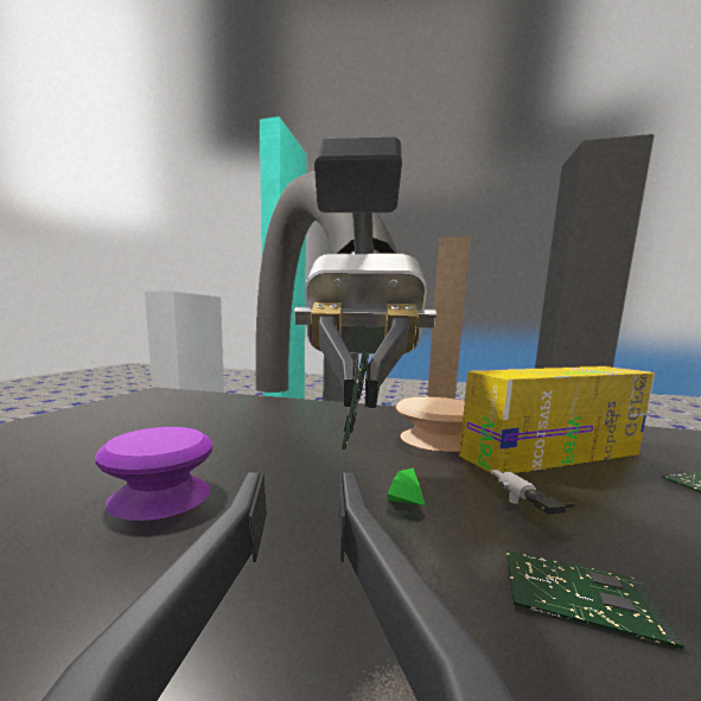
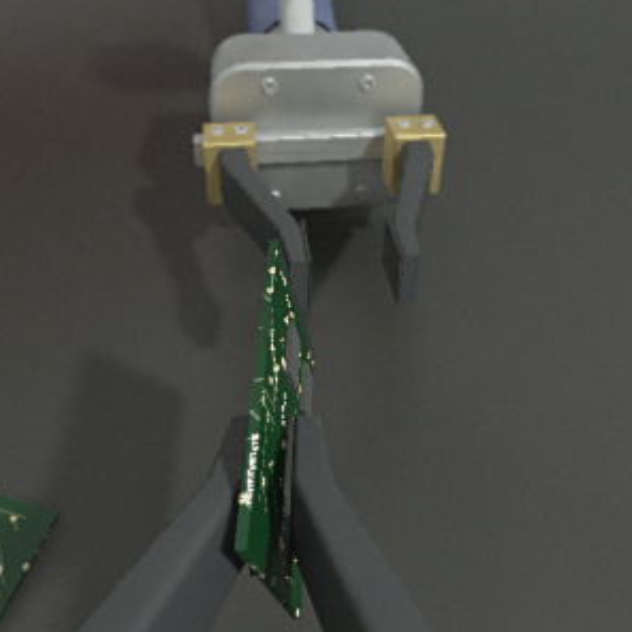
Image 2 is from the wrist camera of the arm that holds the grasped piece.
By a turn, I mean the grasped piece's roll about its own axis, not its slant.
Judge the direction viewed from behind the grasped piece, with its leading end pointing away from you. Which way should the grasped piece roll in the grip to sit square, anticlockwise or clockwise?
Clockwise
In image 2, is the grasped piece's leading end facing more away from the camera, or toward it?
Away
